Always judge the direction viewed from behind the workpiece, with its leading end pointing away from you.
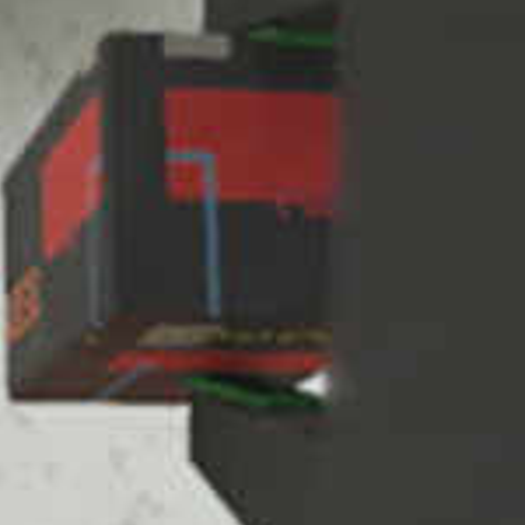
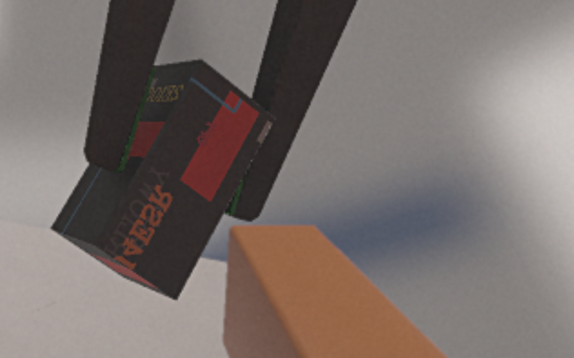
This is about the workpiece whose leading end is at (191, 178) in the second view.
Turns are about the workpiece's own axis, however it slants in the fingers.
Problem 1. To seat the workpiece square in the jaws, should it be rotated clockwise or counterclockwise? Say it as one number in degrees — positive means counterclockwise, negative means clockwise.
-13.7
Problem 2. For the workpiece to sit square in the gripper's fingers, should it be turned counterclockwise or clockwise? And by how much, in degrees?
clockwise, 13.7 deg
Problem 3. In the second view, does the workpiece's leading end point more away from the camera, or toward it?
toward
